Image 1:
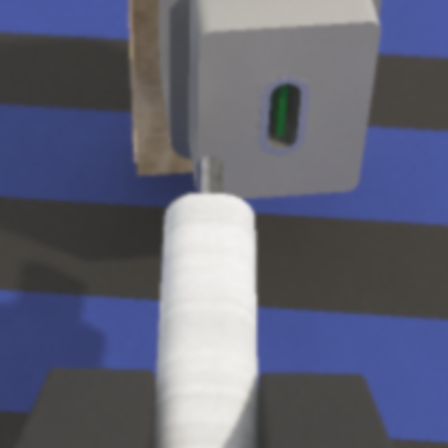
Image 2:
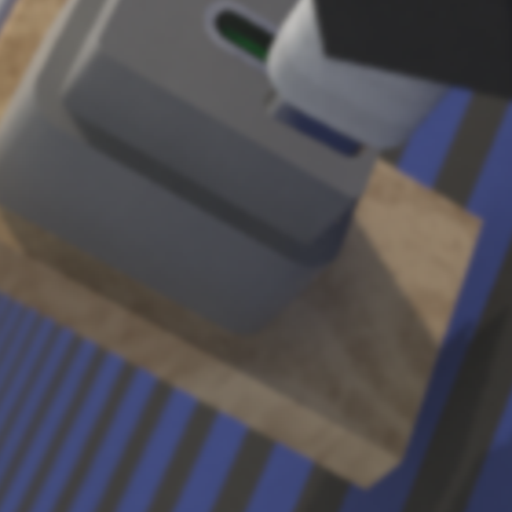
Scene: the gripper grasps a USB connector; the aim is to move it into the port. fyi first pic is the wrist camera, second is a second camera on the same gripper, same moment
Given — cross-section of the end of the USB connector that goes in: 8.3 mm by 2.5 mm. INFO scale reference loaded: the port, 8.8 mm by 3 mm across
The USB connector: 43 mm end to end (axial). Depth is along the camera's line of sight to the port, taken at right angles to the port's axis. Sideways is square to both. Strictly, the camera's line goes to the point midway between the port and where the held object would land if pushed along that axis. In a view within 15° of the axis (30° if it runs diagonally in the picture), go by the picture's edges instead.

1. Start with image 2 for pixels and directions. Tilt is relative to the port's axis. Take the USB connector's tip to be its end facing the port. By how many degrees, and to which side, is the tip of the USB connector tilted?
3° to the right
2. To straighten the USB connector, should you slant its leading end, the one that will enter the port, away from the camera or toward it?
toward
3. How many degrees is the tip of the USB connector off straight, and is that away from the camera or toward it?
8°, away from the camera
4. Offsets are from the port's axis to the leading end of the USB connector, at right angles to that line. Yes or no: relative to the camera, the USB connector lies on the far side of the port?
No
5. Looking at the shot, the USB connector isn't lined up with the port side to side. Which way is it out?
Right
